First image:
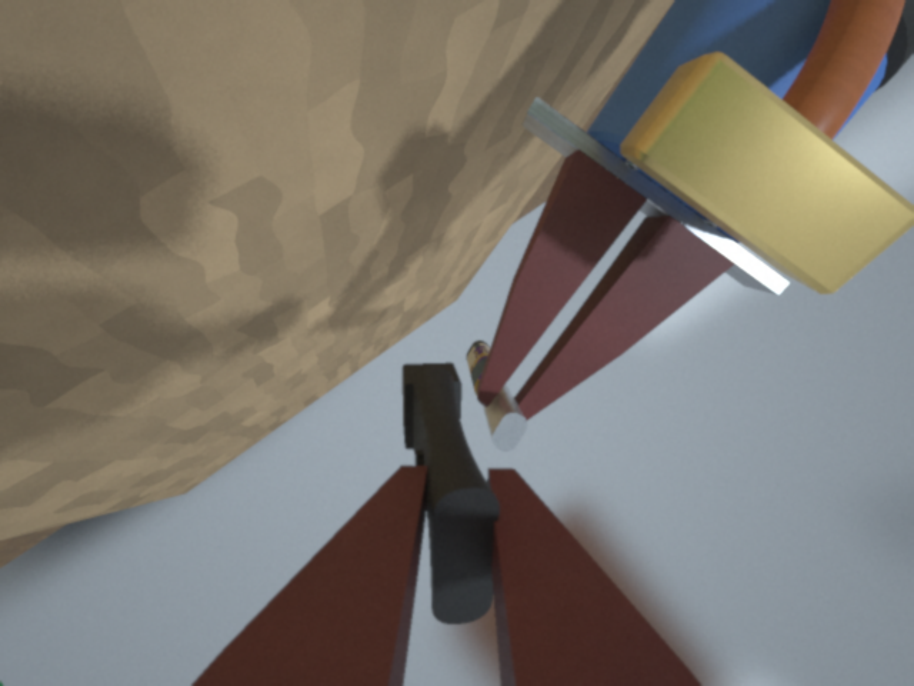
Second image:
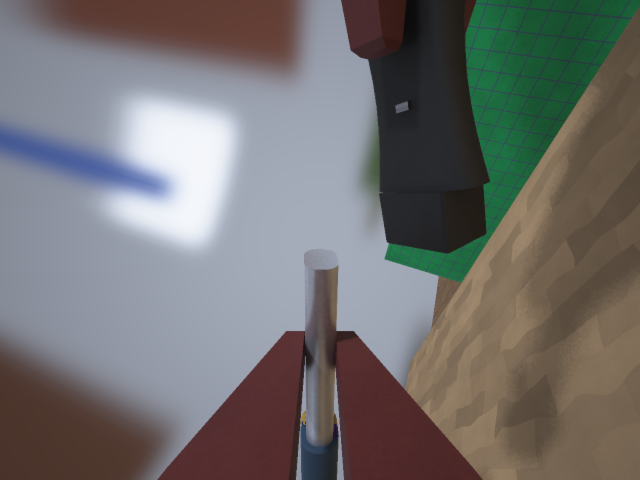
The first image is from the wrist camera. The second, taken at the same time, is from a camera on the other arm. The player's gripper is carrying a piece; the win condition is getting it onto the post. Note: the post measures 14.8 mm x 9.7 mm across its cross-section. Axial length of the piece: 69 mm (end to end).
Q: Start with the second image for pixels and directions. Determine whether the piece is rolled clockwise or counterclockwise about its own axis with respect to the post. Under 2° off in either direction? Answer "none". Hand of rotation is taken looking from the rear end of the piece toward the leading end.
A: counterclockwise

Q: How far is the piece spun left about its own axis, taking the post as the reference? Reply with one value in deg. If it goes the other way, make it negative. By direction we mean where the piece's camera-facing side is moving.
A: -29

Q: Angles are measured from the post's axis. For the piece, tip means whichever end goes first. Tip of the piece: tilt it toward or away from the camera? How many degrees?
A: Away, 2°

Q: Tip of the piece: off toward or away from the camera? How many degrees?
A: Toward, 2°

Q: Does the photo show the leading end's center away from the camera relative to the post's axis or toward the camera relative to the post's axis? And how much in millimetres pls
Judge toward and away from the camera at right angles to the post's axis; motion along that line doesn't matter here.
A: 8.8 mm away

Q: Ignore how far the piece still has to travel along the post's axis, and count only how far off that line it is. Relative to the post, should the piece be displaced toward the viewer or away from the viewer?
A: Toward the viewer
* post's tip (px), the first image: (509,432)
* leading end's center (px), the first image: (428,393)
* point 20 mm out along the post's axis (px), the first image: (519,455)
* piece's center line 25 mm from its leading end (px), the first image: (436,433)
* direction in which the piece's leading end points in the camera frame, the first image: [-0.16, -0.33, 0.93]
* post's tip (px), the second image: (320,258)
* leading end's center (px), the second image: (433,238)
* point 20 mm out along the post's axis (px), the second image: (321,189)
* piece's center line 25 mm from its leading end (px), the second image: (423,150)
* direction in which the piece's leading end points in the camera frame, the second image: [0.21, 0.94, 0.26]
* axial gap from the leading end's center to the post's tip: 5.6 mm
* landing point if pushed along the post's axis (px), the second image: (430,256)
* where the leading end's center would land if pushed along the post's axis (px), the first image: (428,389)

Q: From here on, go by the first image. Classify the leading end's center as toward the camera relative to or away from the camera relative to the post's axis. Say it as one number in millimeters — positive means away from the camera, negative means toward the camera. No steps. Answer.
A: -20.5

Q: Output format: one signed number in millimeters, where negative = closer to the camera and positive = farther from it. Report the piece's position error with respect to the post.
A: -20.5
